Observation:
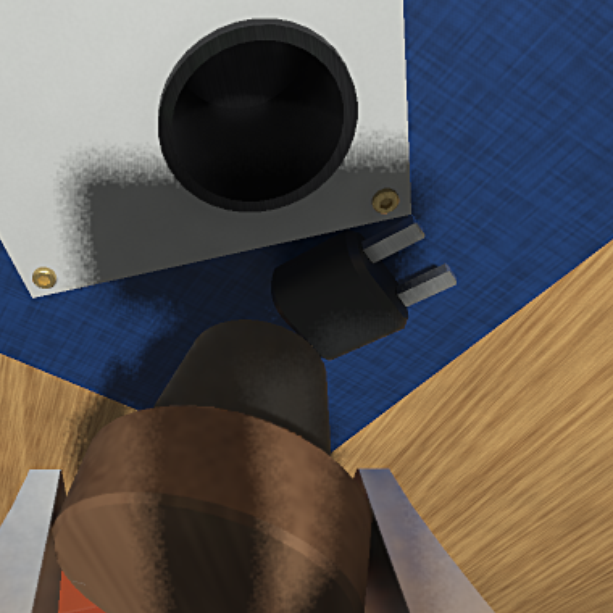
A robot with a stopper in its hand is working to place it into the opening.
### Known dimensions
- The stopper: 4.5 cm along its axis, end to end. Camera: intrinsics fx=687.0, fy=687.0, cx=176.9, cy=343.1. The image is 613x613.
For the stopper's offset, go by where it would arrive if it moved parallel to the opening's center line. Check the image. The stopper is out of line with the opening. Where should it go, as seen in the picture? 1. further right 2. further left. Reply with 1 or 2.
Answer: 1

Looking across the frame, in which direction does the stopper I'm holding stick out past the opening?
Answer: To the left.

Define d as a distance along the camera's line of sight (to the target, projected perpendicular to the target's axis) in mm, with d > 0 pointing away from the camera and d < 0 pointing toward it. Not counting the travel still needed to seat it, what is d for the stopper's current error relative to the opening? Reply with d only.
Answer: 30.2

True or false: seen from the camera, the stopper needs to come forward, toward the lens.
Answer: True

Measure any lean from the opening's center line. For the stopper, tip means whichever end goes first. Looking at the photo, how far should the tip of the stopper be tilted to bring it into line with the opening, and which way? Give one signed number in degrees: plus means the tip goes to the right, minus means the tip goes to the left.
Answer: -16°

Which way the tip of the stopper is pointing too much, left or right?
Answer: It points too much to the right.
